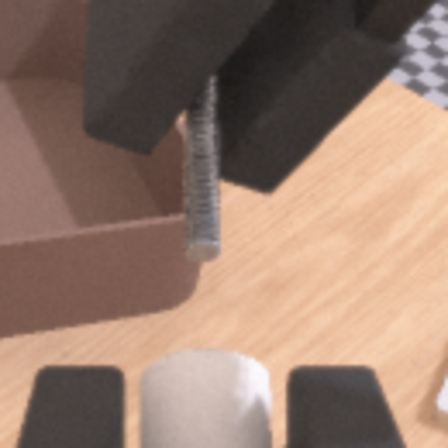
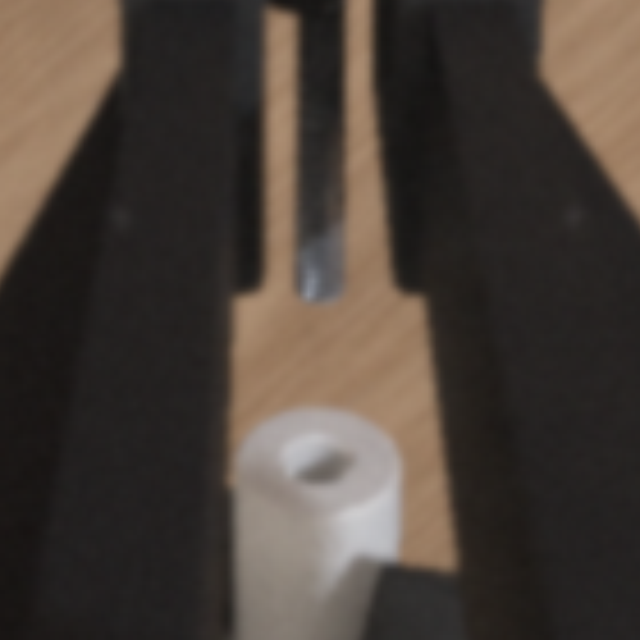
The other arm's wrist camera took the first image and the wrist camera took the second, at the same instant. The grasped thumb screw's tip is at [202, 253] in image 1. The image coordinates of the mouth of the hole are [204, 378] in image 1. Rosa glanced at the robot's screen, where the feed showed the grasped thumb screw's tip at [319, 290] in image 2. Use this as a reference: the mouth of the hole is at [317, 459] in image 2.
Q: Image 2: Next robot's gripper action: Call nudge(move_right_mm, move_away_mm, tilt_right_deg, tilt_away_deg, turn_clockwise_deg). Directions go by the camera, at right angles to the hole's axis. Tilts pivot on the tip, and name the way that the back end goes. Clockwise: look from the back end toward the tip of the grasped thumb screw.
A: nudge(0.0, 0.0, 0, 0, 0)

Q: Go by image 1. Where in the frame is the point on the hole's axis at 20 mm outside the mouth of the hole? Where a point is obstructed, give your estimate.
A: [202, 216]

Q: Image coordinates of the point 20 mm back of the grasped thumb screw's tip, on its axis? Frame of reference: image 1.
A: [200, 108]

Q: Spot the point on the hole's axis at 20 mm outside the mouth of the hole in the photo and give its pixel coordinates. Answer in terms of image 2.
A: [319, 234]

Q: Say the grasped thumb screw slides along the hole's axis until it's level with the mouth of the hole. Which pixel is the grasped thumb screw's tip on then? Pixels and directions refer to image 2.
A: [317, 459]

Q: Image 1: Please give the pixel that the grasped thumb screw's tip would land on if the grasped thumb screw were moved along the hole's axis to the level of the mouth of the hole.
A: [204, 378]
